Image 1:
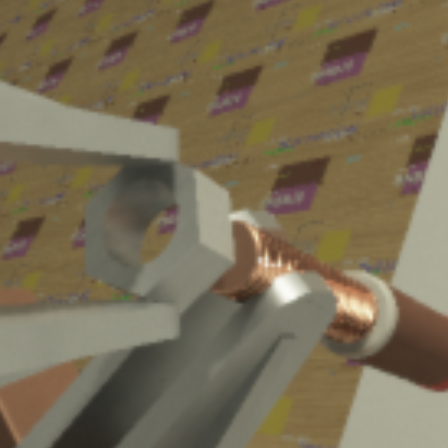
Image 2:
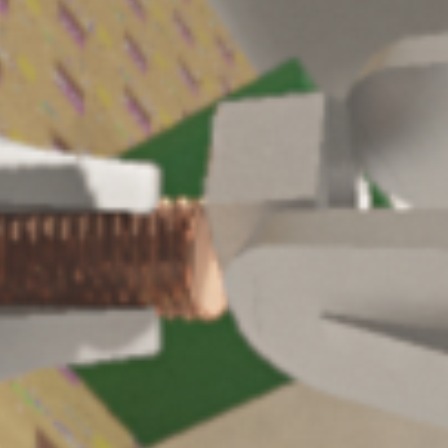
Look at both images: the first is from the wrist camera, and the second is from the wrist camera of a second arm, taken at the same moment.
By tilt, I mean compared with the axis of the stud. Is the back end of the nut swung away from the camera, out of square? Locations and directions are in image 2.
Yes

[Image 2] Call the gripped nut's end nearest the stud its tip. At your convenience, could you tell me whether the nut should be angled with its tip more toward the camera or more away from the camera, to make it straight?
Away

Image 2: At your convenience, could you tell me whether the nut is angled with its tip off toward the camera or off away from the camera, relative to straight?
Toward

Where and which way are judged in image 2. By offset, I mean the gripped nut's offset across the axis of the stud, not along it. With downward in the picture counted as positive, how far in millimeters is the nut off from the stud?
-4.1 mm

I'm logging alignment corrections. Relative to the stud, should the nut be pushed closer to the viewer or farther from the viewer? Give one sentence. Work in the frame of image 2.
It should be pushed farther from the viewer.

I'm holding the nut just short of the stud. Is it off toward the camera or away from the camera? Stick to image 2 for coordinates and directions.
It's off toward the camera.

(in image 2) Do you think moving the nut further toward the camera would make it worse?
Yes

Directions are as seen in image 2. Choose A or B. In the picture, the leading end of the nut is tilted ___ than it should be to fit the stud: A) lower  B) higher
A
